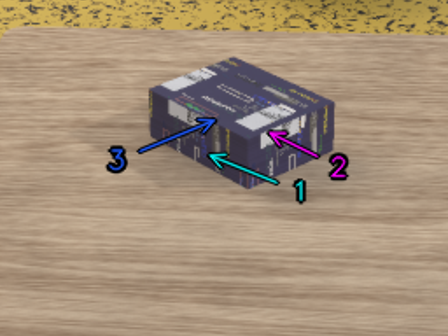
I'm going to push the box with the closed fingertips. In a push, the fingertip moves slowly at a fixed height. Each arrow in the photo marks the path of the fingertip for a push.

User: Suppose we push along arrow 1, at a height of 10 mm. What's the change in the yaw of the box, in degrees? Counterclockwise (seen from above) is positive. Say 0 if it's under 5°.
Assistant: -31
